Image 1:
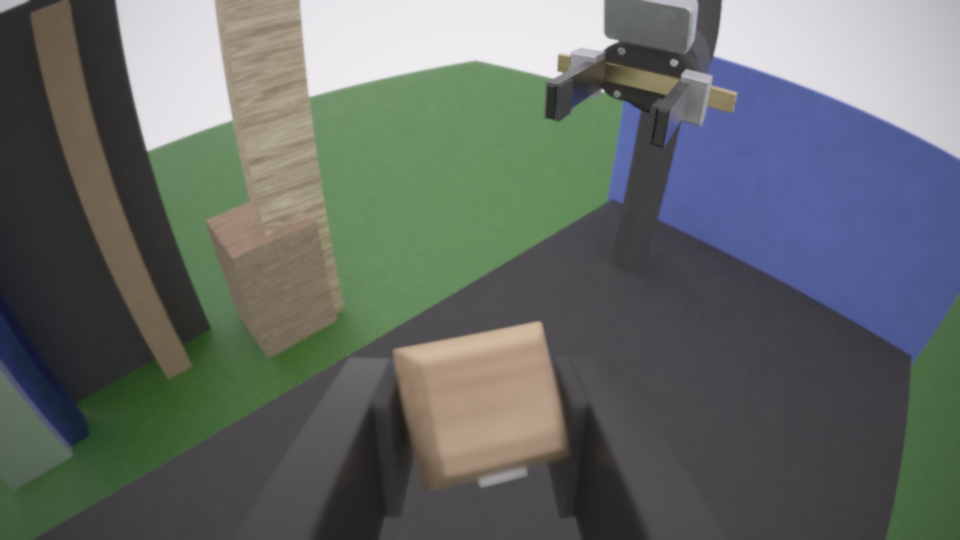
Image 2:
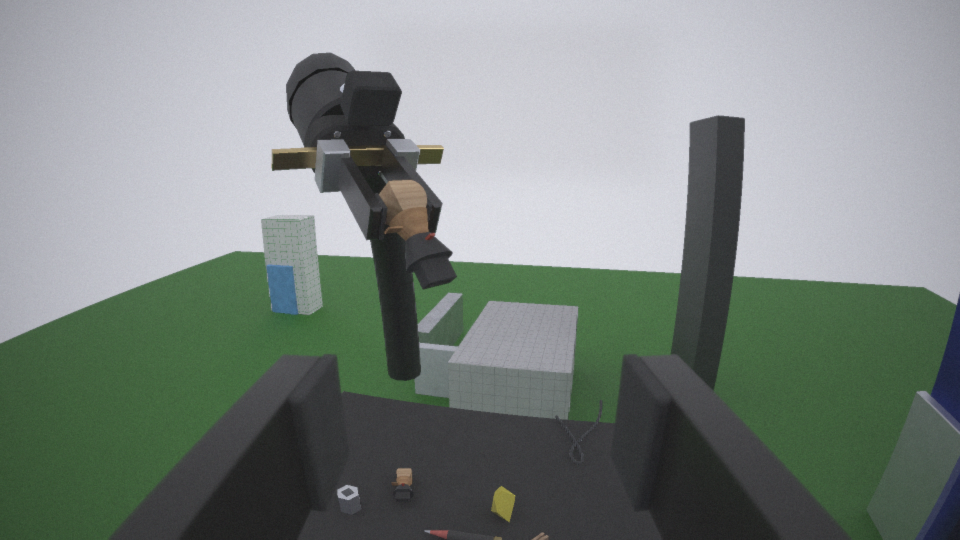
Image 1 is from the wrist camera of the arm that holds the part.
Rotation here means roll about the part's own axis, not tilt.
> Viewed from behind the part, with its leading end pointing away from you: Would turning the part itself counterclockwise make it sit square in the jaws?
no
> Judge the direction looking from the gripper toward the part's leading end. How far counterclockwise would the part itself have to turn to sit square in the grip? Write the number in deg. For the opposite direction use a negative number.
-12
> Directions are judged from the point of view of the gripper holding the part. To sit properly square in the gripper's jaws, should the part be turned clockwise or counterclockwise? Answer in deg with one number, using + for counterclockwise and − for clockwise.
-12
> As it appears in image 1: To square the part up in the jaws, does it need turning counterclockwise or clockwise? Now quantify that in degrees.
clockwise, 12 degrees
